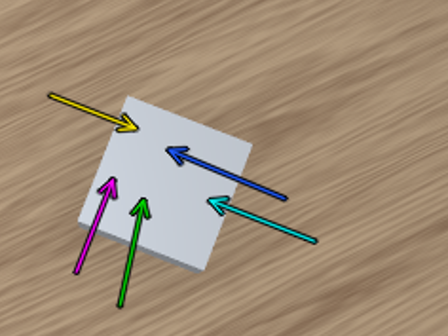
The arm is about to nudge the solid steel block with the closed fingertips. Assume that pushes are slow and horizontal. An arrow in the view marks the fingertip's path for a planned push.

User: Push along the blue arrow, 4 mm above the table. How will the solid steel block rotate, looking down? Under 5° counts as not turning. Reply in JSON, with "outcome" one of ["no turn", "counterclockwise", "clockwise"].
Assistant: {"outcome": "counterclockwise"}
